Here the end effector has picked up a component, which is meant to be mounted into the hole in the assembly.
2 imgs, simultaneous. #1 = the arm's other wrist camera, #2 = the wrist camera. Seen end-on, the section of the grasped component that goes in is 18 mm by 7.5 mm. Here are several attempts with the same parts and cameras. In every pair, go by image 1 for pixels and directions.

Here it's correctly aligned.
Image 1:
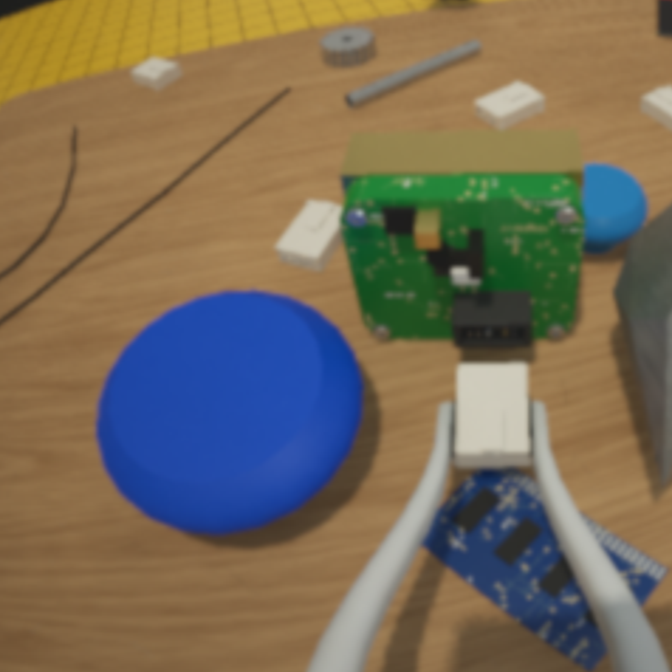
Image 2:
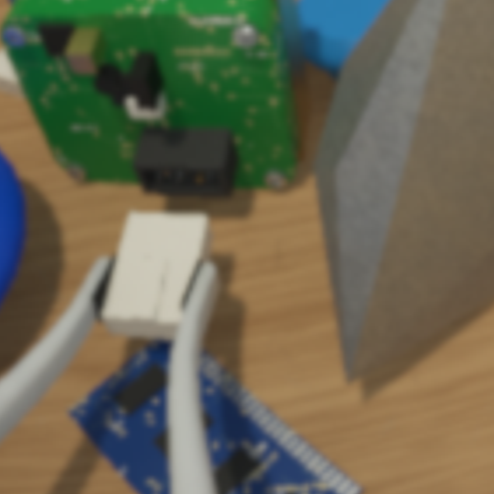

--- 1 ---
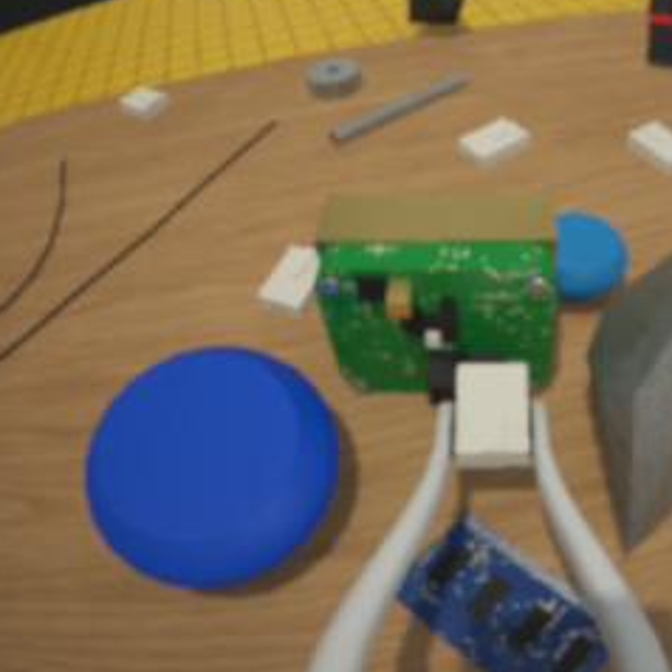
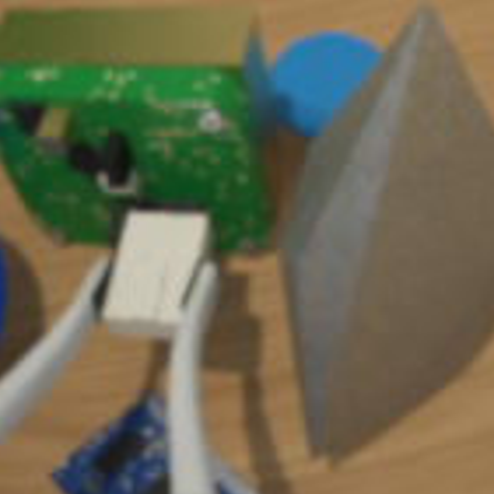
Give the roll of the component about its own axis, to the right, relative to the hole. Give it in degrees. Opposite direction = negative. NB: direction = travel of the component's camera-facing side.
0
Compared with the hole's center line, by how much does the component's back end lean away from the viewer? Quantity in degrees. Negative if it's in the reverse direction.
0
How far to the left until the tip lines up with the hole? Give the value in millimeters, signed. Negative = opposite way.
7
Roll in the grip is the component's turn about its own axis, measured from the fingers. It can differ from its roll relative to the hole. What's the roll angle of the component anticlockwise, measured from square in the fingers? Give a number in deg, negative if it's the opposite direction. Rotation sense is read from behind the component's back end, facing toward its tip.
0
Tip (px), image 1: [492, 370]
